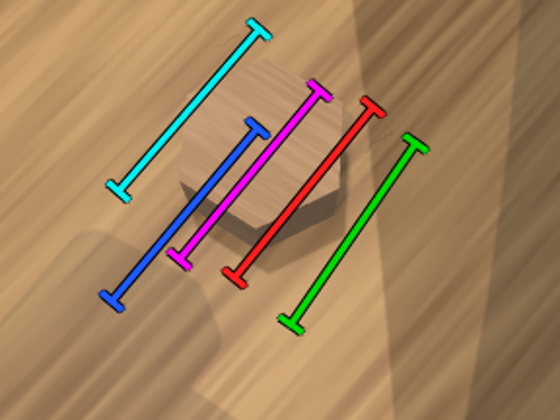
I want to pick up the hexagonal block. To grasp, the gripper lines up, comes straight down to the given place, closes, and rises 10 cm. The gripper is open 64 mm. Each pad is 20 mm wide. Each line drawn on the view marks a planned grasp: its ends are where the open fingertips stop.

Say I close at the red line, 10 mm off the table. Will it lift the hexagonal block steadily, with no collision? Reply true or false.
true
